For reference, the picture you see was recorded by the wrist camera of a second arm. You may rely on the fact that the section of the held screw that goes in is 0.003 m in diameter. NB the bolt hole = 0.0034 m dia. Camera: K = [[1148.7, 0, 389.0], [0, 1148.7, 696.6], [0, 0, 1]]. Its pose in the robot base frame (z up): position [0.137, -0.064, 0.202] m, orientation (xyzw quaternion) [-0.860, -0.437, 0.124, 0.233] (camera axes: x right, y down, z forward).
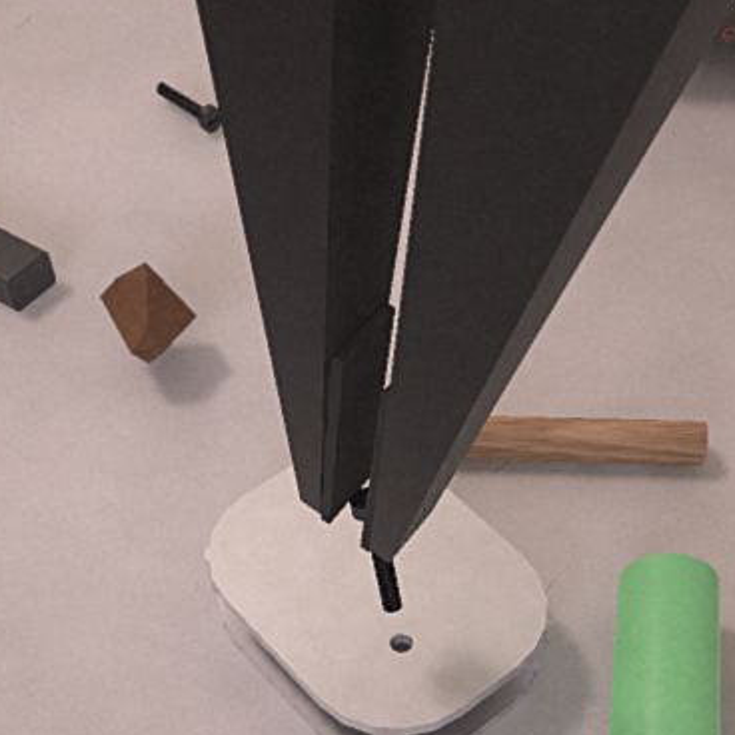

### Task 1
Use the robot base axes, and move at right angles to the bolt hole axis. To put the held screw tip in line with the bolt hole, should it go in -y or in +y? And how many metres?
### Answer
+y, 0.0021 m
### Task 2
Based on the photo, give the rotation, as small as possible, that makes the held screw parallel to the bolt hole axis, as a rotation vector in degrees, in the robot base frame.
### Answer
[3, 20, 0]
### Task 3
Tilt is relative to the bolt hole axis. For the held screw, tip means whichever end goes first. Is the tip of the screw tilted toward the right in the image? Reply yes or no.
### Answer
yes
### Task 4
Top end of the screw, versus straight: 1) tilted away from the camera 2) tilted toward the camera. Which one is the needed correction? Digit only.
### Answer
2
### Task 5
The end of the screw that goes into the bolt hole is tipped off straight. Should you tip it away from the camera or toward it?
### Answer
away
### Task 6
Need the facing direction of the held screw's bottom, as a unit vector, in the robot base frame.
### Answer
[0.35, -0.05, -0.94]
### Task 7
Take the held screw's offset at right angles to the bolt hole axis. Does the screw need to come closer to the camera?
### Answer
No.
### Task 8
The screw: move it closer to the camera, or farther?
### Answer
Farther
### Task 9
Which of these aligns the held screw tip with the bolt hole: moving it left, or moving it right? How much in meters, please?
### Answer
right, 0.0013 m
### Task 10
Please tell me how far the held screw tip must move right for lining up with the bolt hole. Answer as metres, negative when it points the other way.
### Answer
0.0013
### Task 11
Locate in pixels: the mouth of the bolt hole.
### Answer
(401, 642)
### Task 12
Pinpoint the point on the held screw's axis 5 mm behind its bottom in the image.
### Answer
(386, 579)
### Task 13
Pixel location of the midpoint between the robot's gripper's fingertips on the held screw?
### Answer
(365, 511)
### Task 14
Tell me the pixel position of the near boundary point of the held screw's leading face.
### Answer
(392, 613)
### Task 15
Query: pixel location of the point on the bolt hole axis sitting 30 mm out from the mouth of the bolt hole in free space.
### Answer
(401, 516)
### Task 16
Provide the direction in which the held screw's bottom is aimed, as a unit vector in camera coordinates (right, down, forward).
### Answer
[0.17, 0.74, 0.65]
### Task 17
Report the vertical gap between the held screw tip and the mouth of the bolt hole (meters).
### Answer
0.0118 m
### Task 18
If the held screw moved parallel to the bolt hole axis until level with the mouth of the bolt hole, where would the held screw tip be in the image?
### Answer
(393, 652)
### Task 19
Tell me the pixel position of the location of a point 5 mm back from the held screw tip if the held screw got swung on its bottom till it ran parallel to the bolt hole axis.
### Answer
(392, 586)
